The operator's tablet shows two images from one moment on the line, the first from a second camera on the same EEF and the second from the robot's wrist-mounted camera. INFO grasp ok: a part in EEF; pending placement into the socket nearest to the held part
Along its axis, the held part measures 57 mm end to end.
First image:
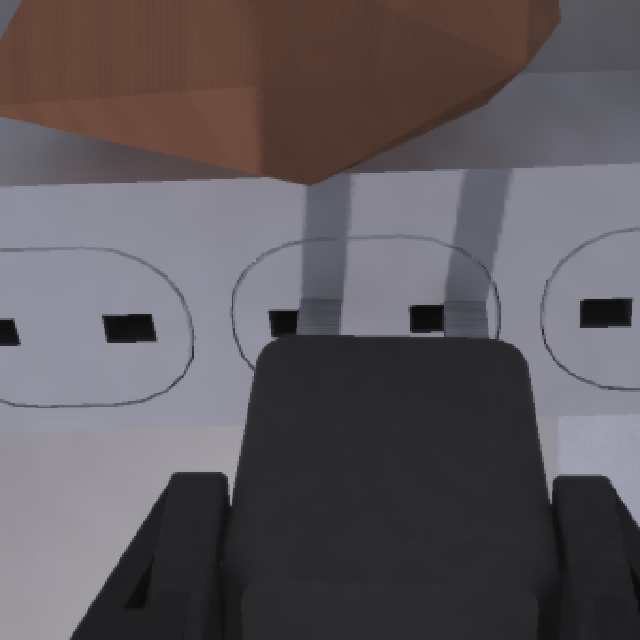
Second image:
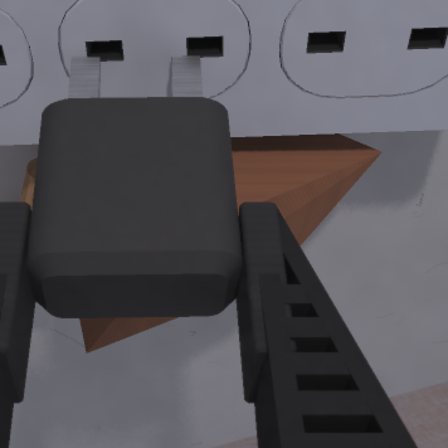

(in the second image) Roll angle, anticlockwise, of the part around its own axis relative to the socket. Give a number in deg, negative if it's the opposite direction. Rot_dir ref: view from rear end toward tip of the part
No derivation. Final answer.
-3

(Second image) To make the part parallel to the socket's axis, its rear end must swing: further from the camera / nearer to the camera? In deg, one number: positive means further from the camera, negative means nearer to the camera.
-7

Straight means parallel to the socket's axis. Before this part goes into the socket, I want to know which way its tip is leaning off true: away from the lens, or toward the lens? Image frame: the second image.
Toward the lens

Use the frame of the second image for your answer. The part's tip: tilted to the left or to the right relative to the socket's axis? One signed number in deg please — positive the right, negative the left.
-1

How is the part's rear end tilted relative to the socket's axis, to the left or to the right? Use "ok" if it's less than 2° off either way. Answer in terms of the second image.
ok

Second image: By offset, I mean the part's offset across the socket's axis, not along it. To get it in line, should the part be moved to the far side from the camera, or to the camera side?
To the camera side, 3.1 mm.

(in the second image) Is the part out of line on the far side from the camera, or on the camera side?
On the far side from the camera, 3.1 mm.

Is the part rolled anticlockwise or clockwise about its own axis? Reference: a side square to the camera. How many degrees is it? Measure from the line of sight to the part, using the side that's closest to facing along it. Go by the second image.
Anticlockwise, 1°

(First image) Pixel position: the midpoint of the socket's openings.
[365, 320]

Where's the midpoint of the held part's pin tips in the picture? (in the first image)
[392, 308]

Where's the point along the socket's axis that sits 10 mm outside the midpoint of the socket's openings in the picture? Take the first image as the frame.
[364, 369]

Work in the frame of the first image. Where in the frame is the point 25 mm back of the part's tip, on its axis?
[391, 425]

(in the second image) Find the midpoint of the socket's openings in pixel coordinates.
[154, 49]

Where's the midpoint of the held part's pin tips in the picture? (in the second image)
[135, 61]

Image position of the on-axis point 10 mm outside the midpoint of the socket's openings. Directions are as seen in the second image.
[154, 79]

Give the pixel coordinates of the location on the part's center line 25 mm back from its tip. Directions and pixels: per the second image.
[135, 151]

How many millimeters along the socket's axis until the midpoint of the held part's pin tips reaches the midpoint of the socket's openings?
0.5 mm

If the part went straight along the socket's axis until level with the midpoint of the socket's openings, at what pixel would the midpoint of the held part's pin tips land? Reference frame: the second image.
[135, 60]

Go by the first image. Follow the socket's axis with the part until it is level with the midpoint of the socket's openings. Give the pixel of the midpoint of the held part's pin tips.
[392, 306]

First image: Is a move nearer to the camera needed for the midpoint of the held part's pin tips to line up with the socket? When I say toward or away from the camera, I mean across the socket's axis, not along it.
No

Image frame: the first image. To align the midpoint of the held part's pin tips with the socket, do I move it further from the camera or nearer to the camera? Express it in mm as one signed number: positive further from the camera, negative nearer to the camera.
3.1
